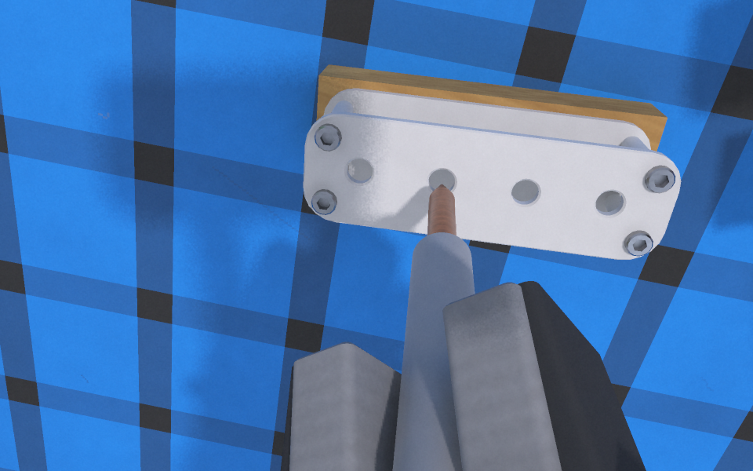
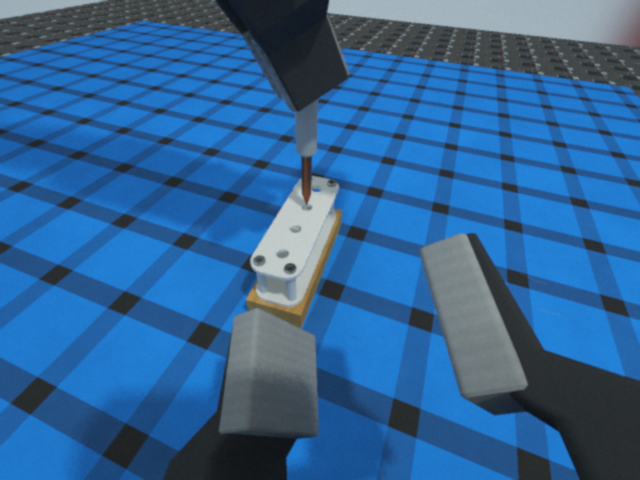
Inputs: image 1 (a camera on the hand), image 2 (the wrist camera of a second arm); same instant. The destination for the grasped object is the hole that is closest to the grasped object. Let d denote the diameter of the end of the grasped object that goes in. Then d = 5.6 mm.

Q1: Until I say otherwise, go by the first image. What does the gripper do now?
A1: It's lined up and straight, so push it straight in.
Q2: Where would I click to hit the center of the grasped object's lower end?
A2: [441, 185]
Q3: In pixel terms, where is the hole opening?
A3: [441, 182]
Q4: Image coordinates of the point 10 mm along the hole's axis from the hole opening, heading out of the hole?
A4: [441, 199]
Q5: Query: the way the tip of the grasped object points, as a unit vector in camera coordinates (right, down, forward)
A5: [0.09, -0.45, 0.89]
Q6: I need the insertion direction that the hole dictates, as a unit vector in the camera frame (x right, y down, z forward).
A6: [0.10, -0.45, 0.89]
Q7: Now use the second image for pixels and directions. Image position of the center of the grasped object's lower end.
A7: [306, 204]
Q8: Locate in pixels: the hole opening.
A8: [306, 207]
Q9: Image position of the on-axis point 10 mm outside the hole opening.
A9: [306, 193]
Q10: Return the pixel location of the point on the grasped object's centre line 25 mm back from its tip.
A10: [306, 168]
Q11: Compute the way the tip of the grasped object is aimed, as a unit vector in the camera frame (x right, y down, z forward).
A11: [-0.03, 0.70, 0.72]
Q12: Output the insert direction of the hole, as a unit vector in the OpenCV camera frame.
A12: [-0.03, 0.70, 0.71]
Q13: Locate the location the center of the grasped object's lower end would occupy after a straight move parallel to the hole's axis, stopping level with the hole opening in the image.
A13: [306, 207]
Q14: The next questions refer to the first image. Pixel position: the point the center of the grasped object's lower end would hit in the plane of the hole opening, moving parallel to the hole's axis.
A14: [441, 183]
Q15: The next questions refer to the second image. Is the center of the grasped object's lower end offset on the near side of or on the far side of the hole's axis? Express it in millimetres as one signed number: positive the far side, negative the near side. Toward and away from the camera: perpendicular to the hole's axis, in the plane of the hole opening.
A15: 0.0
